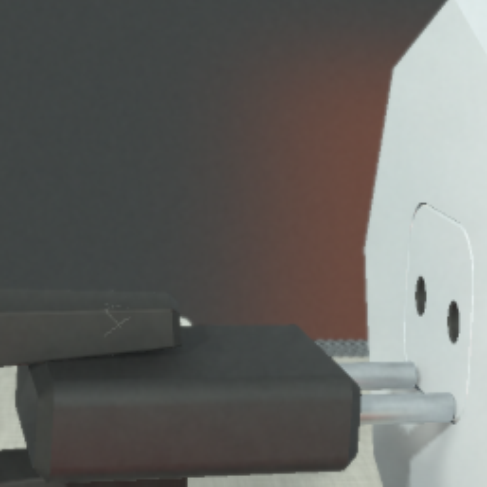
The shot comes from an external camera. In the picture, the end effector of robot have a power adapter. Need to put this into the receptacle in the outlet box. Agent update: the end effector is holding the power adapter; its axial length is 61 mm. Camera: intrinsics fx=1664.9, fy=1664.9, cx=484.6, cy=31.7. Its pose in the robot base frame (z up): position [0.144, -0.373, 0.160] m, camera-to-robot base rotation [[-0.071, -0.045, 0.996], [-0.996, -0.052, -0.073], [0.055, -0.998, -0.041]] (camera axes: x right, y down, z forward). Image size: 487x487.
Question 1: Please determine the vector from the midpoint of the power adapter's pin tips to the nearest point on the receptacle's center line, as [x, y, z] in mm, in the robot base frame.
[2.5, 0.6, 12.2]
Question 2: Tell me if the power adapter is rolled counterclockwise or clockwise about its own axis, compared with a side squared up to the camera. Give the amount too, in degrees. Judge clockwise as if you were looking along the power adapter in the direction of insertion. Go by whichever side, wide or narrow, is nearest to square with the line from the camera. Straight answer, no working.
15° clockwise
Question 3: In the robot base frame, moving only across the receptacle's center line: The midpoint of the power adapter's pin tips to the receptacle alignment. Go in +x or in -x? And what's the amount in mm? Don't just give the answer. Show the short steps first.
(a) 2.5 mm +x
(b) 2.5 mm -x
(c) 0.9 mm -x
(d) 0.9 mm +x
Move down in the image ≈ -12.5 mm, along [-0.23, -0.05, -0.97]
Move away from the camera ≈ -0.4 mm, along [0.95, 0.22, -0.24]
x: -12.5 × -0.23 + -0.4 × 0.95 = 2.5 mm
Final answer: a
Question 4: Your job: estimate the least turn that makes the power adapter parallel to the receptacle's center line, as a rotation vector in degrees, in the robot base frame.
[-1, 0, -3]
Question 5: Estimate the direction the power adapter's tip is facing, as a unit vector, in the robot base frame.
[0.27, -0.96, -0.01]
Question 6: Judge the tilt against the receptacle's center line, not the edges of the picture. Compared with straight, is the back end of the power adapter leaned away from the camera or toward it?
Toward the camera
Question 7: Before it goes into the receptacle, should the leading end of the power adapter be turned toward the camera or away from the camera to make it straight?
toward
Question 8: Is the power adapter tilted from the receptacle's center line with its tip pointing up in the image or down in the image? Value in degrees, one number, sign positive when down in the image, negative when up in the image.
0
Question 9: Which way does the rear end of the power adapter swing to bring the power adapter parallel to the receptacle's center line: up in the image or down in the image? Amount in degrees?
0°
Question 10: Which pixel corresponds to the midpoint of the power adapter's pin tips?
(432, 390)
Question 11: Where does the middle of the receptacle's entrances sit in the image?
(436, 308)
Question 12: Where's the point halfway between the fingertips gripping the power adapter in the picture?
(182, 392)
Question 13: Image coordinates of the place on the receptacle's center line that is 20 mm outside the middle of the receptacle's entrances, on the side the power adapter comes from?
(310, 309)
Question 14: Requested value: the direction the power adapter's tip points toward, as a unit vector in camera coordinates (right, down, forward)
[0.94, 0.05, 0.34]
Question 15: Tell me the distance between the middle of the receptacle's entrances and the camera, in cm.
26.3 cm
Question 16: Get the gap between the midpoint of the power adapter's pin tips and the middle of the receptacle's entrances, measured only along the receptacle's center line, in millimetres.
0.7
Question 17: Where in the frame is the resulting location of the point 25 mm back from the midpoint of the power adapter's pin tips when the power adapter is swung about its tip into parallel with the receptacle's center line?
(272, 394)
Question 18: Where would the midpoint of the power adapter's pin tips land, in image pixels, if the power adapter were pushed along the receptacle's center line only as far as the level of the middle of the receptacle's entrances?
(436, 390)
